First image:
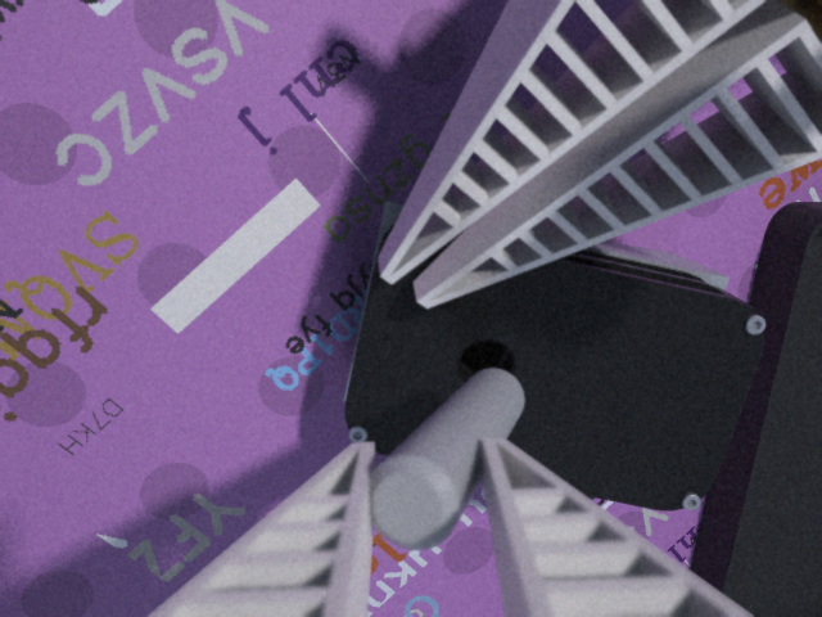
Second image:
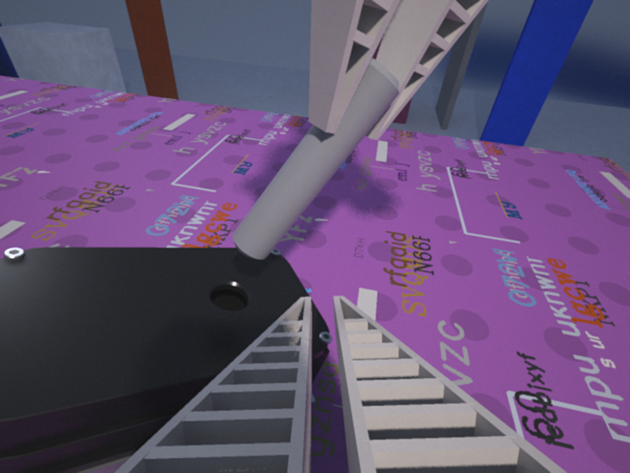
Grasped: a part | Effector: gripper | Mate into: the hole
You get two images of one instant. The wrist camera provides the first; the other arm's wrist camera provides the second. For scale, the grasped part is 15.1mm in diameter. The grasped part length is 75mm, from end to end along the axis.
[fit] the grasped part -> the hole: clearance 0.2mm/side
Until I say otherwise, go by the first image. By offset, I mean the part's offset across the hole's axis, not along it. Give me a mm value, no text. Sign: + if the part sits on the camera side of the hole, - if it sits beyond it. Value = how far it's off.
1.7
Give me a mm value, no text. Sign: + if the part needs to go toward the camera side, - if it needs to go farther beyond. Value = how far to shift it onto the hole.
-1.7
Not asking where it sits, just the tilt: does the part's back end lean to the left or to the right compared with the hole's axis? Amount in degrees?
14° left
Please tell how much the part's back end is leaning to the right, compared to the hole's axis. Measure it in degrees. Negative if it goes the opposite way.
-14
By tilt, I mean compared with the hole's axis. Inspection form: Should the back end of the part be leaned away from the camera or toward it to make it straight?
The back end should be leaned 13° away from the camera.
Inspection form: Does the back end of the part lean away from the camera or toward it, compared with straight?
The back end leans 13° toward the camera.
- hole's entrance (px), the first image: [485, 367]
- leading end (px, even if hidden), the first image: [495, 396]
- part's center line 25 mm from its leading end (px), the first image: [474, 422]
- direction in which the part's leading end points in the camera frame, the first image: [0.29, -0.11, 0.95]
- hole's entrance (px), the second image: [230, 295]
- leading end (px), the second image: [247, 248]
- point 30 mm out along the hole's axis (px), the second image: [247, 235]
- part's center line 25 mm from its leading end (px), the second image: [286, 197]
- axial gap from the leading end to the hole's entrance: 25.4 mm
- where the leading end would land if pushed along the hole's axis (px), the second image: [232, 298]
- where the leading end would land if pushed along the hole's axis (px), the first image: [485, 362]
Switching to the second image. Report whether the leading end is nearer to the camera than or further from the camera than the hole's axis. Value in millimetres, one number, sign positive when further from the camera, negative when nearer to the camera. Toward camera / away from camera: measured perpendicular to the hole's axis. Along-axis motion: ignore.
-1.2
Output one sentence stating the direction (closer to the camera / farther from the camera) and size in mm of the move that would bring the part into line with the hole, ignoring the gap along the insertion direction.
Move it 1.2 mm farther from the camera.
